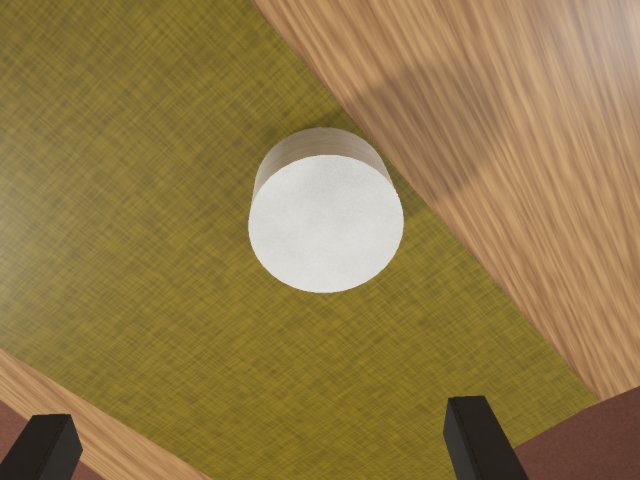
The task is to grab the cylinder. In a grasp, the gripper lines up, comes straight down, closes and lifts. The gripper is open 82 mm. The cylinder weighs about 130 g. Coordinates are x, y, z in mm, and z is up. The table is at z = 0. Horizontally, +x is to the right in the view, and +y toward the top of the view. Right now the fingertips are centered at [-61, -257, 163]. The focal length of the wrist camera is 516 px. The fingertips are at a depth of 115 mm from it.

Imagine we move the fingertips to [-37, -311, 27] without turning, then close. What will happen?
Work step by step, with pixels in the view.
Open fingertips: [248, 286] and [410, 280]
Their height above the table: 27 mm
Way in: clear.
The fingers overlap it by 12 mm from their tips.
They only catch its edge, so the first finger pushes it aside.
Answer: A finger catches its edge, and pushes it aside.

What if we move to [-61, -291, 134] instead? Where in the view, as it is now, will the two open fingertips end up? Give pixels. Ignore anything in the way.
[137, 433] and [408, 421]

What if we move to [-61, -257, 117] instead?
[132, 308] and [406, 298]

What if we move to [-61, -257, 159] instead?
[84, 417] and [440, 402]
